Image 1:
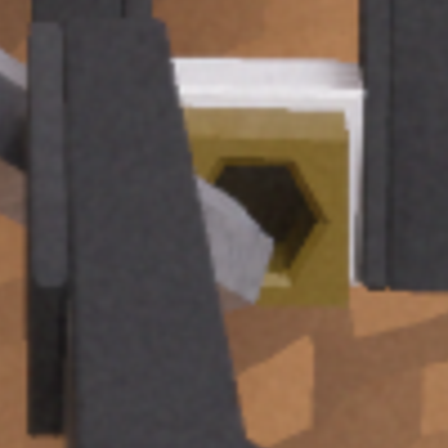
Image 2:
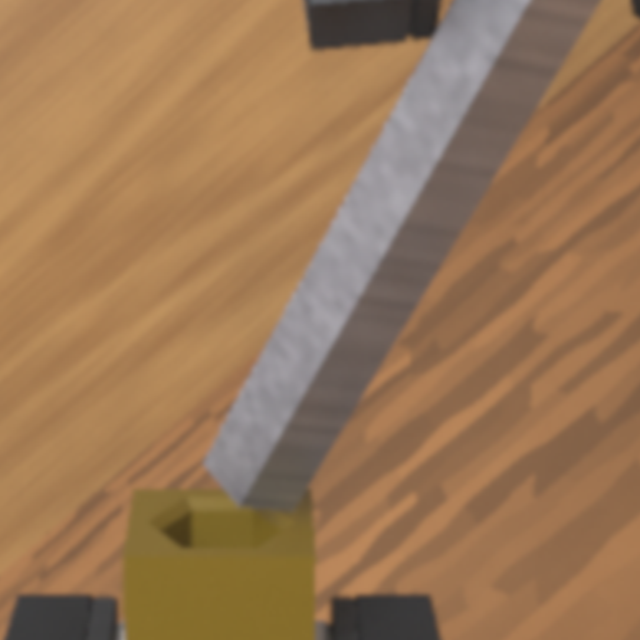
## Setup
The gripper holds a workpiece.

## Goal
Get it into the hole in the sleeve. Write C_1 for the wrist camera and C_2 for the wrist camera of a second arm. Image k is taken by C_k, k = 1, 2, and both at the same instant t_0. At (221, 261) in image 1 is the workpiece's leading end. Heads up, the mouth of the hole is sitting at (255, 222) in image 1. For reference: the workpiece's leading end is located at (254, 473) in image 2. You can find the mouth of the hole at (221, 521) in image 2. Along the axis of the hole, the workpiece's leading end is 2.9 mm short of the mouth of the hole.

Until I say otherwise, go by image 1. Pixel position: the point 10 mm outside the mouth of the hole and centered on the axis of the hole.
(256, 257)

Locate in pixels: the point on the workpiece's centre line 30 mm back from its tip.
(46, 159)

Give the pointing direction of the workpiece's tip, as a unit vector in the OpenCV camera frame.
[0.40, 0.41, 0.82]

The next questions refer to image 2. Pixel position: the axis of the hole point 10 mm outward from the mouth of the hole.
(220, 392)

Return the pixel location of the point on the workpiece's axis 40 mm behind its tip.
(488, 62)

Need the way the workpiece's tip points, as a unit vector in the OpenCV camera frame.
[-0.36, 0.69, 0.63]

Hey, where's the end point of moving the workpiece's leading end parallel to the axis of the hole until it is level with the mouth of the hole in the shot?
(254, 509)

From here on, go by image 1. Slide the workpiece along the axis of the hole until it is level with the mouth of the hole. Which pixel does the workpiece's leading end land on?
(221, 251)

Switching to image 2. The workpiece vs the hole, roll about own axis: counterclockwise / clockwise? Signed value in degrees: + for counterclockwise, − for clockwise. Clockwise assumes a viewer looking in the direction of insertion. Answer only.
17

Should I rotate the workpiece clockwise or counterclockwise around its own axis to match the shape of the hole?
Clockwise

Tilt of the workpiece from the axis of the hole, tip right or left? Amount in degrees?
Left, 21°

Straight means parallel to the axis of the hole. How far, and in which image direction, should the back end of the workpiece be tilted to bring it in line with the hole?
21° to the left

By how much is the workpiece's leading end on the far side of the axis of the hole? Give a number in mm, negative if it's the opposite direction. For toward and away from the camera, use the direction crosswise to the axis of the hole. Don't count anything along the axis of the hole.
2.1

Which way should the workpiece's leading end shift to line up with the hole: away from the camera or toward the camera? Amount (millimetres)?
Toward, 2.1 mm

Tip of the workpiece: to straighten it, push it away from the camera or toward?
Toward

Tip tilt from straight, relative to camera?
27° away from the camera.

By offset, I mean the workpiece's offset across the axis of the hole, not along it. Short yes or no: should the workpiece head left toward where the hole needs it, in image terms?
Yes

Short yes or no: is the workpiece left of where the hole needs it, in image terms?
No

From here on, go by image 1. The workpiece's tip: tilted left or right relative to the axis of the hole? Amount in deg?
Right, 21°
